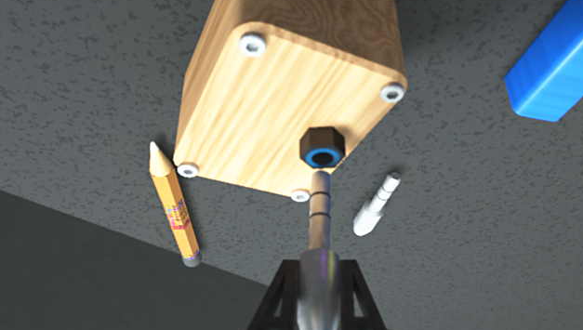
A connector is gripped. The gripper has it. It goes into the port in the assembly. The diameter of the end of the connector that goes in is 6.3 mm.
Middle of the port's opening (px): (322, 158)
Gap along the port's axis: 2 mm
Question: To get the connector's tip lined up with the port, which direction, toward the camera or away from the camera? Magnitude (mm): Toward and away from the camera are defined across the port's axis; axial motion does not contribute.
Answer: 6 mm toward
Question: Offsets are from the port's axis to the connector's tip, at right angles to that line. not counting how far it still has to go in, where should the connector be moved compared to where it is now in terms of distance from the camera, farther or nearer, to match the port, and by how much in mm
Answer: nearer, 6 mm
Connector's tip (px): (321, 174)
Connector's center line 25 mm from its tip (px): (319, 242)
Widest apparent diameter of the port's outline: 23 px
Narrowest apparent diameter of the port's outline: 13 px
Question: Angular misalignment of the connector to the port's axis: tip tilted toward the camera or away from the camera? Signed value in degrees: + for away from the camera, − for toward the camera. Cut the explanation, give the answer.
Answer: 5
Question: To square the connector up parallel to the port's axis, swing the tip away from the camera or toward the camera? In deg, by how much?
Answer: 5° toward
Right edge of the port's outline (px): (334, 157)
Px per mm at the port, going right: 3.2
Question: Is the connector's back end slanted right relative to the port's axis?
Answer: No
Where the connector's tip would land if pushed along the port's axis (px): (320, 169)
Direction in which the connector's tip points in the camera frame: [0.00, -0.82, 0.58]
